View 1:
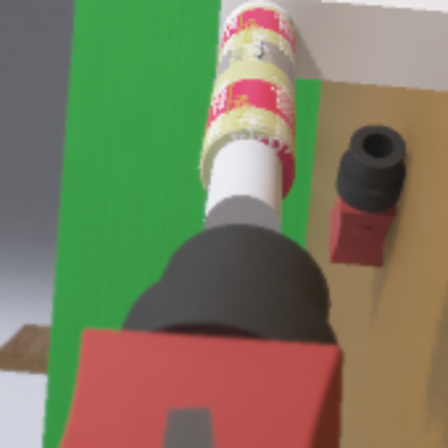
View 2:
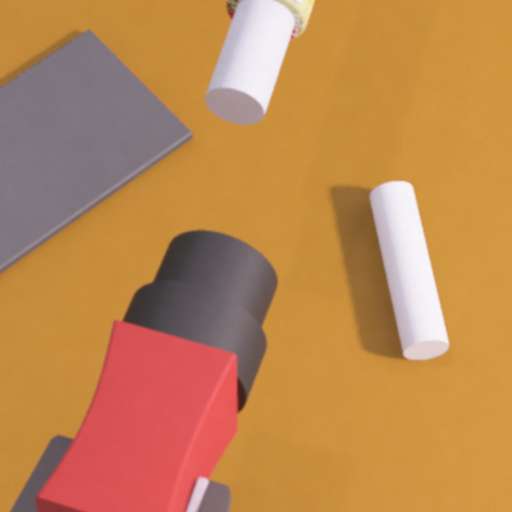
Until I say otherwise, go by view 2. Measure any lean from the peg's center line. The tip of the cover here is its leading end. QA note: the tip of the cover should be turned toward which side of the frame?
Left

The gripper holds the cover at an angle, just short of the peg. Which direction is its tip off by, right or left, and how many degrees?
Right, 4 degrees

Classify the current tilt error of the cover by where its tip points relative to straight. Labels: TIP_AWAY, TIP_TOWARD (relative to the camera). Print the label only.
TIP_AWAY

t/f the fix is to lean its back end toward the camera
false

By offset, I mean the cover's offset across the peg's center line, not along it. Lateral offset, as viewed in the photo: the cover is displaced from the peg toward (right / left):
Right

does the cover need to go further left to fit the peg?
yes
